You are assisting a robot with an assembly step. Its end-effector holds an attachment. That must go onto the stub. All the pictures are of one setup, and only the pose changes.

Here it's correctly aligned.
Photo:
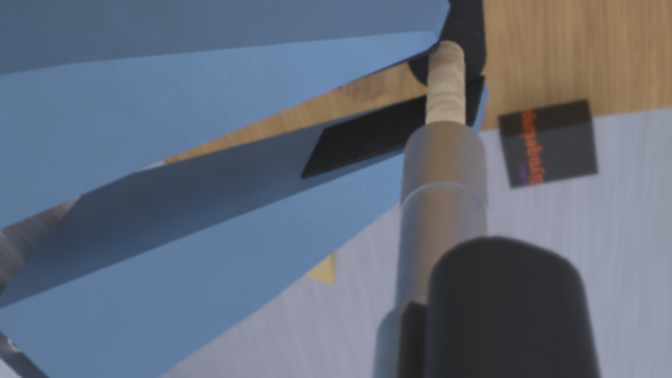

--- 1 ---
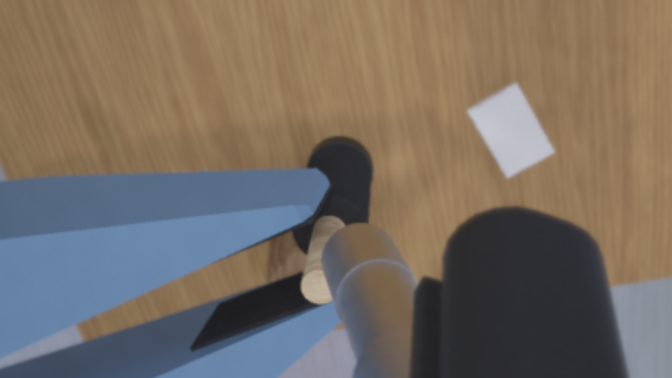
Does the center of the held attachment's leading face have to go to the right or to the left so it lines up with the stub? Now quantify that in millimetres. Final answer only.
left, 4.9 mm
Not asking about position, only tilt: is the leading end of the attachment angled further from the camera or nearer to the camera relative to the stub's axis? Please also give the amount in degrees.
further, 6°
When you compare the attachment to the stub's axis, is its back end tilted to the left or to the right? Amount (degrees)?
right, 11°
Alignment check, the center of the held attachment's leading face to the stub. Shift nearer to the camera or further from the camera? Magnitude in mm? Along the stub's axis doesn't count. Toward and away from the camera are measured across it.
further, 6.4 mm
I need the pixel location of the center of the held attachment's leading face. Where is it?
[359, 258]
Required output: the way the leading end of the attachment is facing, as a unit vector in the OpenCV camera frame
[-0.24, -0.38, 0.89]

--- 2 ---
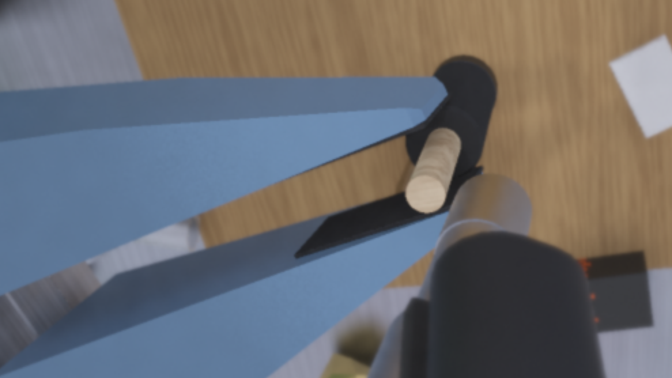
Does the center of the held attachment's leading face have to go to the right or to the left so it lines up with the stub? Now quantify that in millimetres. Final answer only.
left, 9.2 mm
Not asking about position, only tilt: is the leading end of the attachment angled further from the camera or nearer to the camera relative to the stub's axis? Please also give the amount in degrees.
nearer, 2°
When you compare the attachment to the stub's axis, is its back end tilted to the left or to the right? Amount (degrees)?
left, 3°
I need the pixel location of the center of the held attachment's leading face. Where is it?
[492, 209]
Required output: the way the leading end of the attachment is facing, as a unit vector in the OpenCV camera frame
[0.19, -0.50, 0.85]

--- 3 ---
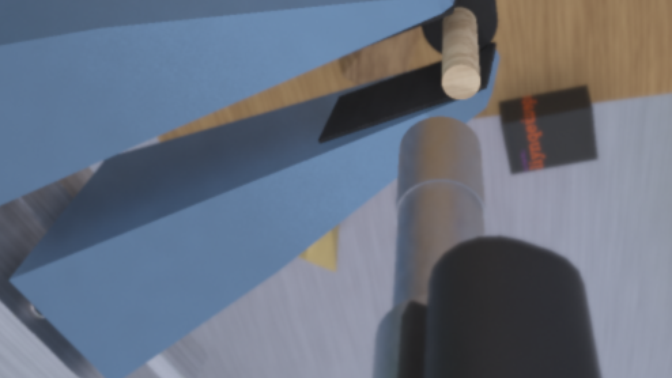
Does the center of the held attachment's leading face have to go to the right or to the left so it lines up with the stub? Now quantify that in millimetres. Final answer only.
right, 2.9 mm
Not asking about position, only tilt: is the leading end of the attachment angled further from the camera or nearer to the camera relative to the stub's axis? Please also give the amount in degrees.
nearer, 1°
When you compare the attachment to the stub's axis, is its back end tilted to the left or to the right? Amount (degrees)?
right, 1°
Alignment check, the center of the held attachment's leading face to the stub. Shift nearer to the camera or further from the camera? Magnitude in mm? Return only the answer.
nearer, 1.2 mm
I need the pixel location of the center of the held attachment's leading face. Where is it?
[440, 151]
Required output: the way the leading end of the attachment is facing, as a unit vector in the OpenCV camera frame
[0.00, -0.66, 0.75]

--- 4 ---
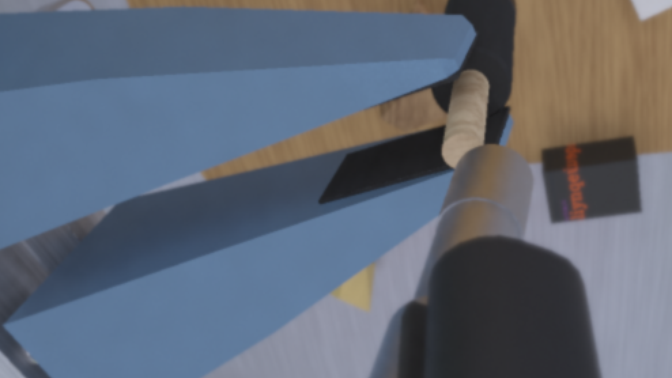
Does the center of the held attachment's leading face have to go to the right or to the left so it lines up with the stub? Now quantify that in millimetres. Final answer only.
left, 4.5 mm
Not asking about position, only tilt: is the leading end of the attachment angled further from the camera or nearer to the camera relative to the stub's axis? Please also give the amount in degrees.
further, 2°
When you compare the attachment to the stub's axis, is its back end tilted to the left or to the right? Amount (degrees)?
left, 5°
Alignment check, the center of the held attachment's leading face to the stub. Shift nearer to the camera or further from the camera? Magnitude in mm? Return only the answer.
nearer, 1.7 mm
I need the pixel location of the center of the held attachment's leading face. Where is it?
[493, 179]
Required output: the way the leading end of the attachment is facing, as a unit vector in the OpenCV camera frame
[0.18, -0.58, 0.80]

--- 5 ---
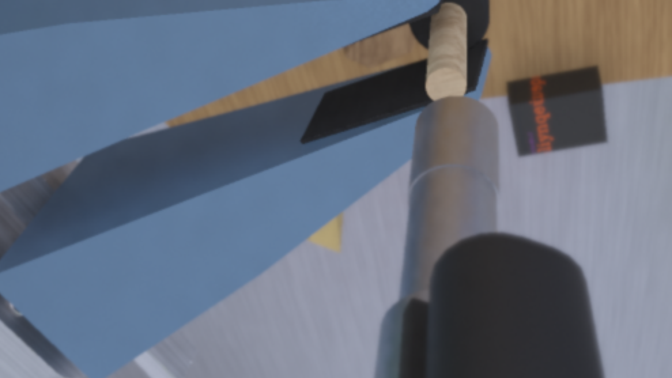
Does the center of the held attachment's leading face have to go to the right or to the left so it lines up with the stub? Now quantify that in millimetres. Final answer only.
left, 1.6 mm
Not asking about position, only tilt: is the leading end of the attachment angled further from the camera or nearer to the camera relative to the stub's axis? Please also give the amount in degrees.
nearer, 2°
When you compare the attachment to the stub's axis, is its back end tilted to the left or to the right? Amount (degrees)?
left, 1°
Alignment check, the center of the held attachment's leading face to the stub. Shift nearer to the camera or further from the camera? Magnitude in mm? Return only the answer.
nearer, 0.6 mm
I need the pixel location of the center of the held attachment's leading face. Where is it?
[456, 130]
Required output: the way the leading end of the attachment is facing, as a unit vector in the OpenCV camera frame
[0.05, -0.71, 0.71]

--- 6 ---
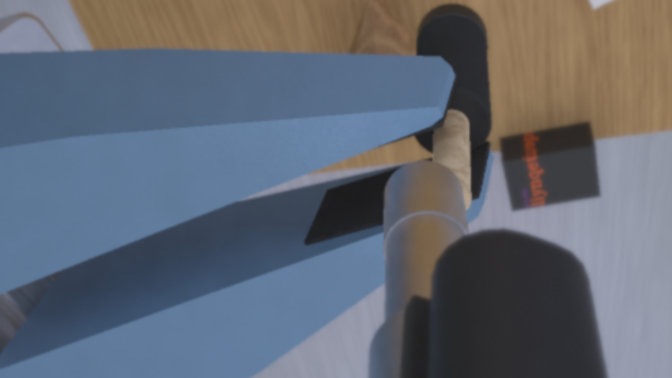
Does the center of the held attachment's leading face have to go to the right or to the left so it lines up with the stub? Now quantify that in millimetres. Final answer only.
right, 3.7 mm
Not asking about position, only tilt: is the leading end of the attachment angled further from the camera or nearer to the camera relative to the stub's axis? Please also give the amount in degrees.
further, 7°
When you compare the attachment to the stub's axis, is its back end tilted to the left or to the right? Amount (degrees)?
right, 3°
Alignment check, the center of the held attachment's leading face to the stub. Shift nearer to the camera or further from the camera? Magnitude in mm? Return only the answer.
further, 1.2 mm
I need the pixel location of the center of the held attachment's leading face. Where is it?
[423, 195]
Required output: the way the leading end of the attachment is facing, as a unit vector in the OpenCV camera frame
[-0.04, -0.55, 0.84]

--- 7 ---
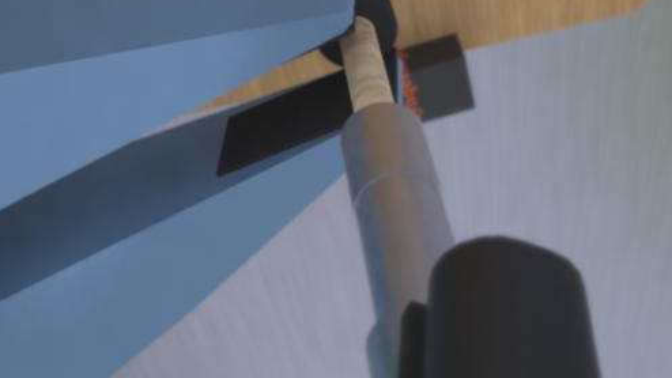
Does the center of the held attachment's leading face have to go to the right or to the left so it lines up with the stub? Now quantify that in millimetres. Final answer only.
left, 0.1 mm
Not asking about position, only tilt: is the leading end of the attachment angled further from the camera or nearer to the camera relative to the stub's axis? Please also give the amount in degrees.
0°
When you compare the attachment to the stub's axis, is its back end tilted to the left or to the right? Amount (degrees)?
0°
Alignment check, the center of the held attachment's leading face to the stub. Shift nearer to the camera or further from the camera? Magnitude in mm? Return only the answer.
nearer, 0.1 mm
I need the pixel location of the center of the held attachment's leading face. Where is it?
[382, 136]
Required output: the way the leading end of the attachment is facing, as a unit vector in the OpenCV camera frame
[-0.18, -0.70, 0.69]
